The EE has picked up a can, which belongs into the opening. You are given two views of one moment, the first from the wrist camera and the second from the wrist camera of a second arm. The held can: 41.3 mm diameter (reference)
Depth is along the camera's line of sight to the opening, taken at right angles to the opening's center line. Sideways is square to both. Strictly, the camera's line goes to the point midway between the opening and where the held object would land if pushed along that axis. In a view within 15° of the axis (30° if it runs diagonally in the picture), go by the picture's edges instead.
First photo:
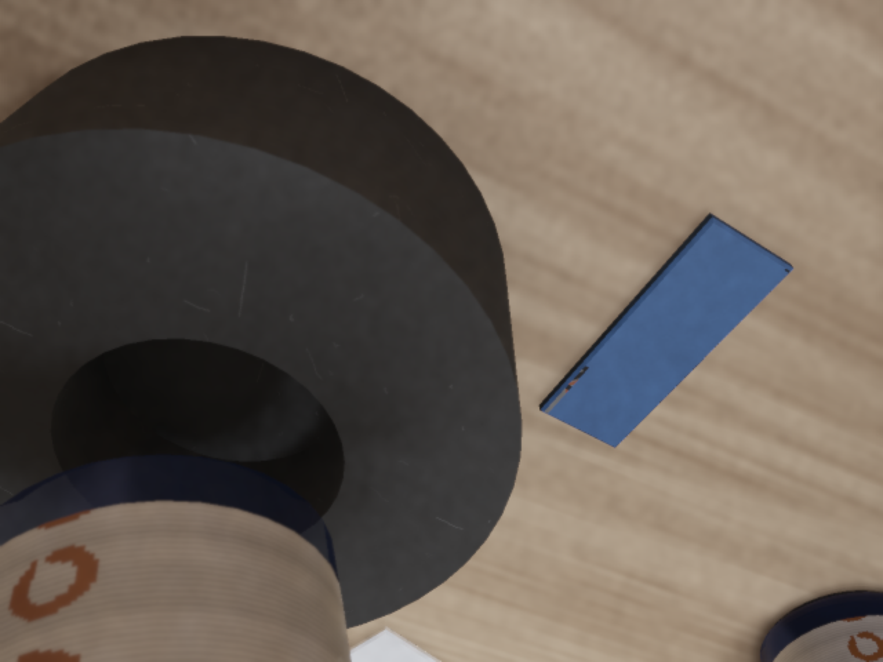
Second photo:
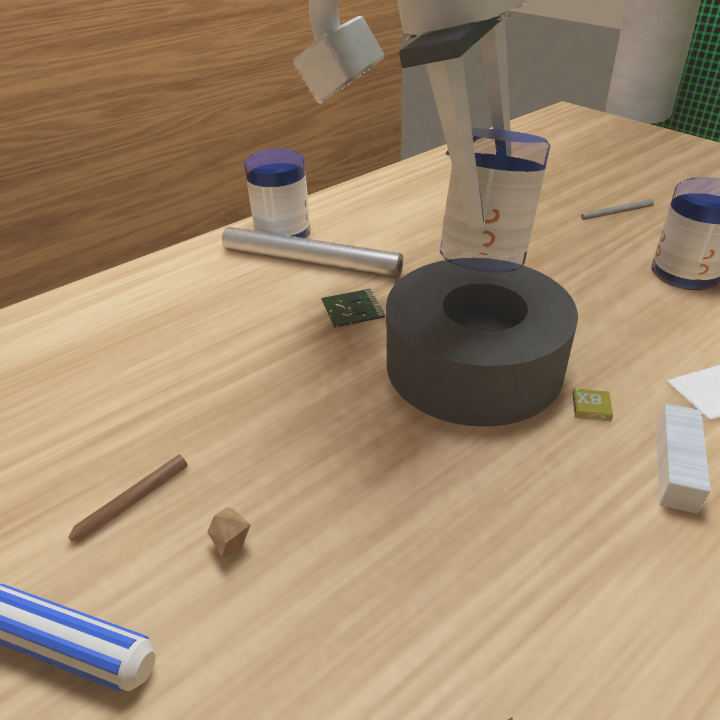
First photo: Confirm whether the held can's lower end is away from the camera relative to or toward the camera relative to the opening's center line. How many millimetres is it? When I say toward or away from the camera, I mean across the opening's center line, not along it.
Toward, 5 mm
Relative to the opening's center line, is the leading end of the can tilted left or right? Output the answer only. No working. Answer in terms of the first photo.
Left
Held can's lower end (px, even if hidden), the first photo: (158, 570)
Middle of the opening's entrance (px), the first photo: (200, 456)
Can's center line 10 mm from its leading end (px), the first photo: (154, 644)
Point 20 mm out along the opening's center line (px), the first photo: (160, 565)
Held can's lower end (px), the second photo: (480, 259)
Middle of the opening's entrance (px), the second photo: (484, 306)
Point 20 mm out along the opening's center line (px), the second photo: (488, 271)
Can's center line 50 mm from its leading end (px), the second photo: (500, 152)
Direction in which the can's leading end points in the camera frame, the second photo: [-0.08, 0.88, 0.47]
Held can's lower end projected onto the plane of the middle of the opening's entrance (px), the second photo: (476, 301)
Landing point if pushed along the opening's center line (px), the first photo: (209, 431)
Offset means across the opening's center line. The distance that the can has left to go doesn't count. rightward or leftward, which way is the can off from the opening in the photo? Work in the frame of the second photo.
leftward
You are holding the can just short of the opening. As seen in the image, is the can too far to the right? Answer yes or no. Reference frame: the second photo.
No
